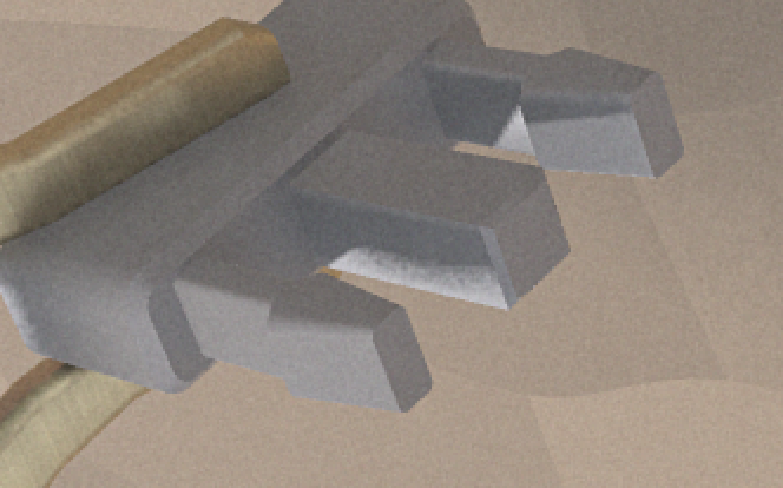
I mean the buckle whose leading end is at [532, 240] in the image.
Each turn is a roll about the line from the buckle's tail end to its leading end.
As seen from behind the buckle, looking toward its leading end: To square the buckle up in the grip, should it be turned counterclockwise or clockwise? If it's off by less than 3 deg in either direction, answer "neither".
neither
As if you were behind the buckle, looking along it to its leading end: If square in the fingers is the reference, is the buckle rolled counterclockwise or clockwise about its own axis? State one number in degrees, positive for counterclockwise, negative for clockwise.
0
